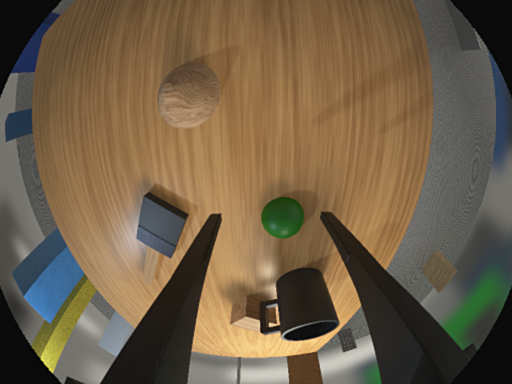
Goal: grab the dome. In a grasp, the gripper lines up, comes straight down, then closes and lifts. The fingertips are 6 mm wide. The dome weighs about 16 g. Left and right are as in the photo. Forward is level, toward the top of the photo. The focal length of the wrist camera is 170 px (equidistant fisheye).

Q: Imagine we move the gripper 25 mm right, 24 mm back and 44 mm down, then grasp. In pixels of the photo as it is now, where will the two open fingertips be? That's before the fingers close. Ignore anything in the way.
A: (259, 214) and (324, 212)

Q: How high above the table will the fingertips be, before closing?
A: 17 mm

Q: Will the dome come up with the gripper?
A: No

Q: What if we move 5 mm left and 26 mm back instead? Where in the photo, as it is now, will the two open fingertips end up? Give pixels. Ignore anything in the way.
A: (218, 246) and (306, 245)

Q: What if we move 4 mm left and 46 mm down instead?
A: (226, 189) and (299, 188)

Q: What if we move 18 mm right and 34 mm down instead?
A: (251, 195) and (326, 194)

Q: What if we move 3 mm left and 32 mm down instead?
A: (225, 195) and (304, 194)
